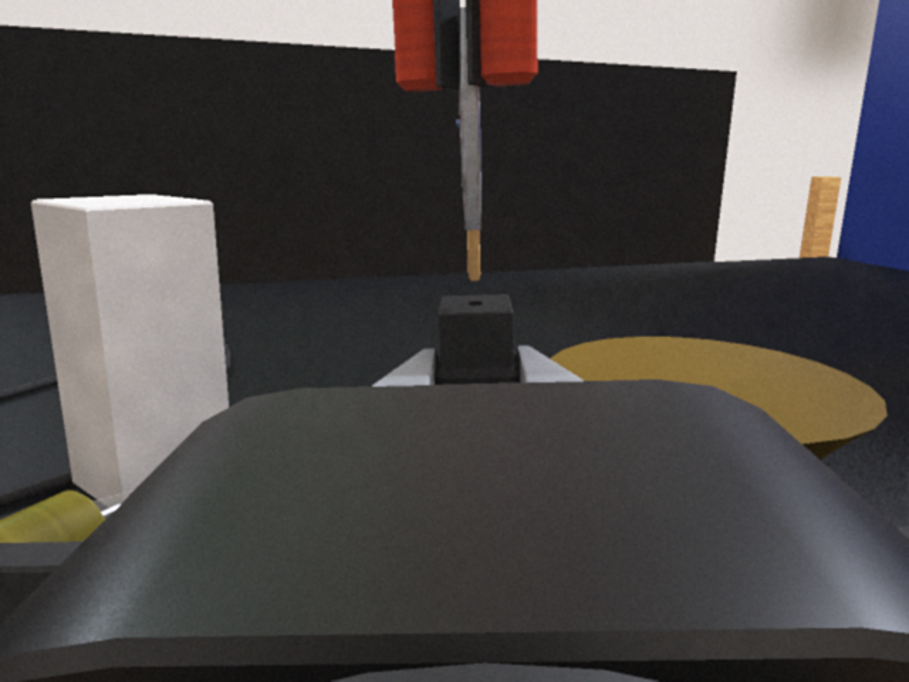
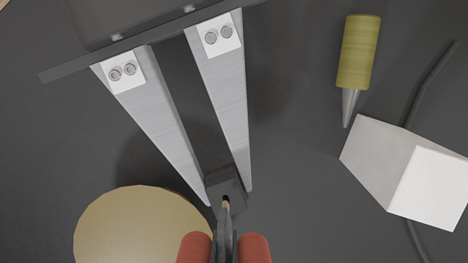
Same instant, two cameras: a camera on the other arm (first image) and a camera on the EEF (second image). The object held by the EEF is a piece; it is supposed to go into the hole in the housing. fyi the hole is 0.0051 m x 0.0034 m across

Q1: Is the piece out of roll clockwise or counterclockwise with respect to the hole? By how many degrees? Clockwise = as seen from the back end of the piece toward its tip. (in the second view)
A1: Can't tell exactly from this view: somewhere between 15 degrees clockwise and 13 degrees counterclockwise. I'd look again from closer, or from another side.

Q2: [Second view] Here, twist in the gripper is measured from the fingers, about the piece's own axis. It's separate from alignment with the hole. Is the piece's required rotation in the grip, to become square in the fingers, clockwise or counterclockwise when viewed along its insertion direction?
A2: Clockwise

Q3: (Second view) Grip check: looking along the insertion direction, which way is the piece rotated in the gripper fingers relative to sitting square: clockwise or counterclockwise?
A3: Counterclockwise
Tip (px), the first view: [474, 279]
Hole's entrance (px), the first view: [475, 303]
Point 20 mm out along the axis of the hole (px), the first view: [472, 217]
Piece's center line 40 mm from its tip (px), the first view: [469, 96]
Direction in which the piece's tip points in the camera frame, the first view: [0.04, 0.96, 0.28]
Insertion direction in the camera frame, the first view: [0.03, 0.96, 0.28]
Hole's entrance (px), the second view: [226, 199]
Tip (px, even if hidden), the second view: [225, 203]
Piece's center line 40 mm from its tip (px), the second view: [224, 246]
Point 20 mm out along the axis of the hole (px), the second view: [225, 216]
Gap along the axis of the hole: 5.7 mm
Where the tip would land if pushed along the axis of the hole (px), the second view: [225, 199]
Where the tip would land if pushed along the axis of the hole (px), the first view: [475, 303]
